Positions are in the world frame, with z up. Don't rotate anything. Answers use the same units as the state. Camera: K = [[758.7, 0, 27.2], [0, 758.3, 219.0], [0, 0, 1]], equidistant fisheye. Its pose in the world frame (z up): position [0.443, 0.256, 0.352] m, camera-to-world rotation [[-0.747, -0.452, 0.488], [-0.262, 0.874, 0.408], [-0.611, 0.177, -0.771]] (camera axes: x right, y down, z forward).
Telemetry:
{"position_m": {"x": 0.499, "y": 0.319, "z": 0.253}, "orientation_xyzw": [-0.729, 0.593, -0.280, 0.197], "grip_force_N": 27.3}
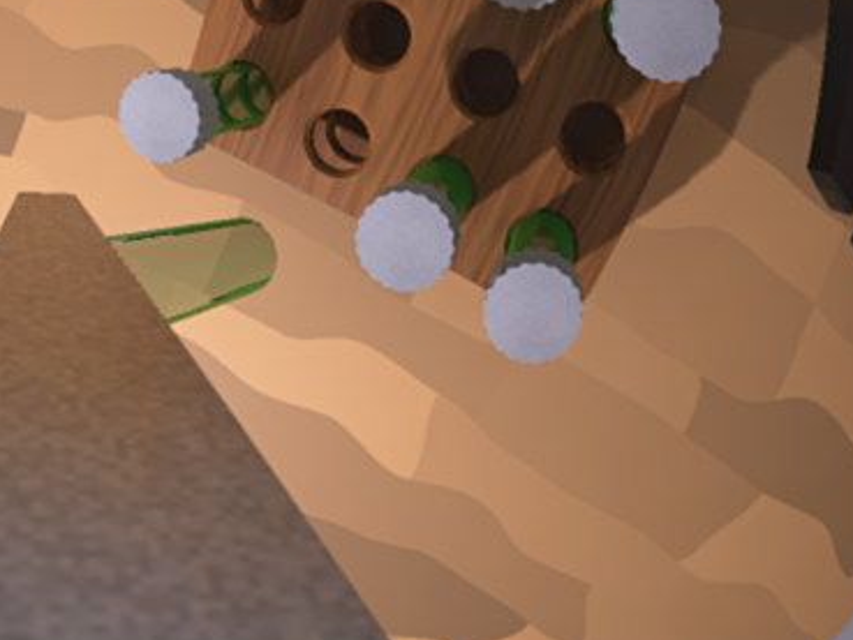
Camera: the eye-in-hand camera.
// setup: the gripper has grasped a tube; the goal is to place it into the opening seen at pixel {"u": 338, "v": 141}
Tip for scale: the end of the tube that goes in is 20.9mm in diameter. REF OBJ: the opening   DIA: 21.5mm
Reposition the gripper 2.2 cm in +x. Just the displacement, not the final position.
{"x": 0.022, "y": 0.000, "z": 0.000}
